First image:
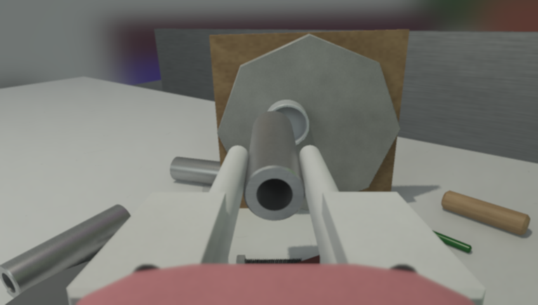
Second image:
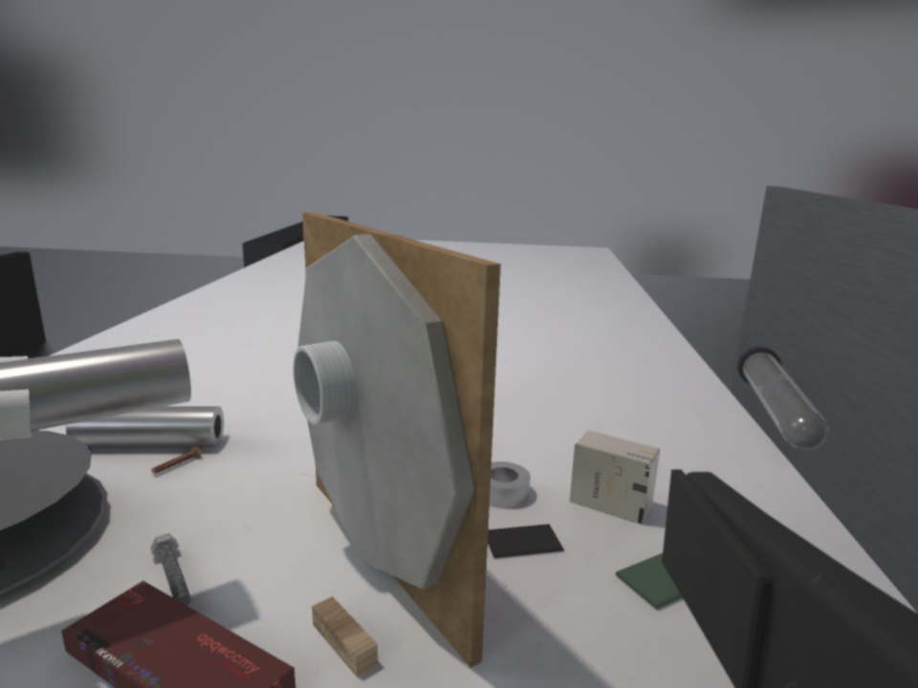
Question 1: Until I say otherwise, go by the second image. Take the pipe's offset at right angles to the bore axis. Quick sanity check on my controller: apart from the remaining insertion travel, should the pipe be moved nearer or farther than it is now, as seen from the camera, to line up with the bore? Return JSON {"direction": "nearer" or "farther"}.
{"direction": "nearer"}

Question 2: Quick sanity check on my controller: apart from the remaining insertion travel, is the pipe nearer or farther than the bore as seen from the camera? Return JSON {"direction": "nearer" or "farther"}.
{"direction": "farther"}

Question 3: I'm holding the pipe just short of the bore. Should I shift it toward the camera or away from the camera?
I should shift it toward the camera.

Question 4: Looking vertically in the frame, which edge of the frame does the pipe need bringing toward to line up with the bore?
The bottom edge

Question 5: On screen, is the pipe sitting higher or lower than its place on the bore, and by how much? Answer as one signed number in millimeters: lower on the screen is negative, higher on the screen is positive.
+14 mm

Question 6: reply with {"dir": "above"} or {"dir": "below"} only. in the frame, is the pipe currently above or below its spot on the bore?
{"dir": "above"}
